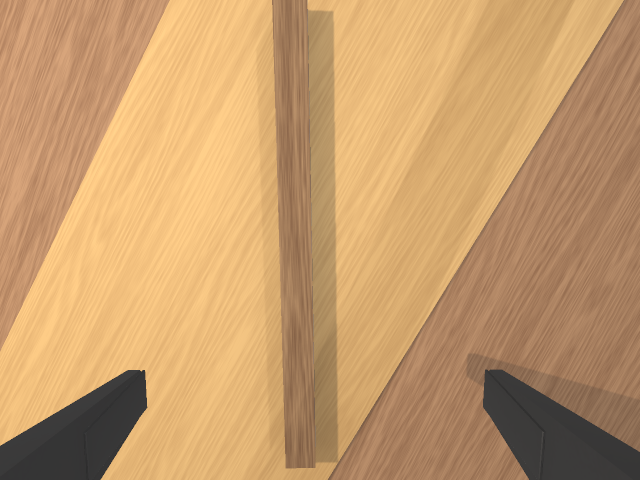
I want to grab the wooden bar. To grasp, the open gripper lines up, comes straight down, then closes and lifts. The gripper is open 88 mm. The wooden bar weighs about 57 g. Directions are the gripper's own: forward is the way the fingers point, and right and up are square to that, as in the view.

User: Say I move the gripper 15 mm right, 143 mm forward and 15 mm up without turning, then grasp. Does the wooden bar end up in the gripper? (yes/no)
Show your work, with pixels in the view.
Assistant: Open fingertips: [268, 247] and [412, 247]
Their height above the table: 4 mm
Way in: clear.
The fingers overlap it by 14 mm from their tips.
Width at the pads: 18 mm
Once gripped, the pads press on it head-on.
Weight: about 57 g
Center of mass: [296, 247], 1 mm horizontally from the middle of where it's gripped
The pads can hold that.
Answer: yes

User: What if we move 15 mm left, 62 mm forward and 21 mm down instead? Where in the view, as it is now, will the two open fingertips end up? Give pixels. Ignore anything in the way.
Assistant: [176, 361] and [384, 361]

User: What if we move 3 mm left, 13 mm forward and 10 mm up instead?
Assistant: [153, 333] and [456, 332]

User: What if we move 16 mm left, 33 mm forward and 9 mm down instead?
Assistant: [140, 366] and [395, 365]
